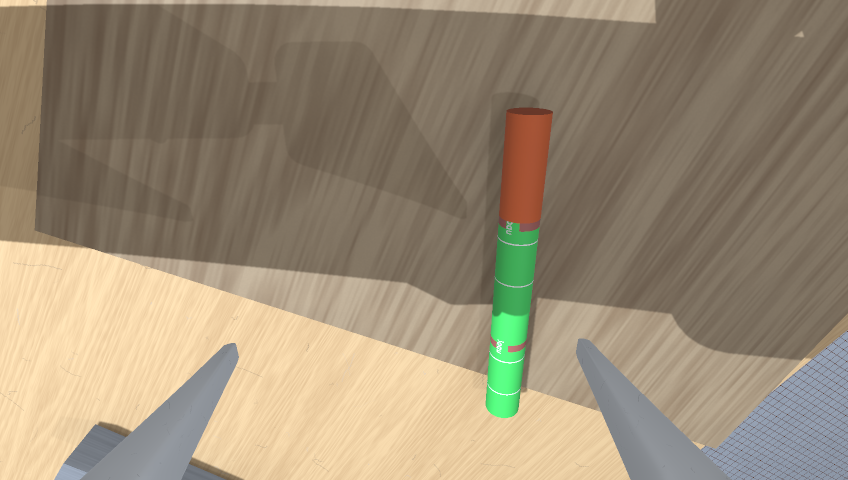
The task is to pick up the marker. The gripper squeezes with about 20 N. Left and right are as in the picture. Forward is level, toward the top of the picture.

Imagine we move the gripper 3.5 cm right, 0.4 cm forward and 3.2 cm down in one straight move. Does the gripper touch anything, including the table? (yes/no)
no

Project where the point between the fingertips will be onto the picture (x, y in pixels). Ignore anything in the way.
(506, 280)

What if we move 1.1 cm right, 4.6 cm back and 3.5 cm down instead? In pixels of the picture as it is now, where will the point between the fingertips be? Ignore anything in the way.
(438, 382)

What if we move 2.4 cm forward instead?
(406, 277)

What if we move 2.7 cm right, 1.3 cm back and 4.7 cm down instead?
(477, 299)

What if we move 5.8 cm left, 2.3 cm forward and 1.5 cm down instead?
(217, 256)

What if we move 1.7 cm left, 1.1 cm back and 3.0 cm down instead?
(363, 318)

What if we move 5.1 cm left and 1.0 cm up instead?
(224, 372)

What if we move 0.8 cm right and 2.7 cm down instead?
(430, 298)

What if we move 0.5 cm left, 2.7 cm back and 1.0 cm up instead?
(393, 439)
